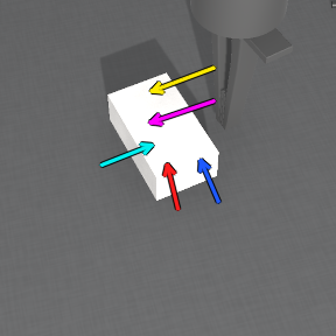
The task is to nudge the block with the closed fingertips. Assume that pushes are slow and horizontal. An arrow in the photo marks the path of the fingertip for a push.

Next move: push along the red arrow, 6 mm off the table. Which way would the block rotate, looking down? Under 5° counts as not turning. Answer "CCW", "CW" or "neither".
neither
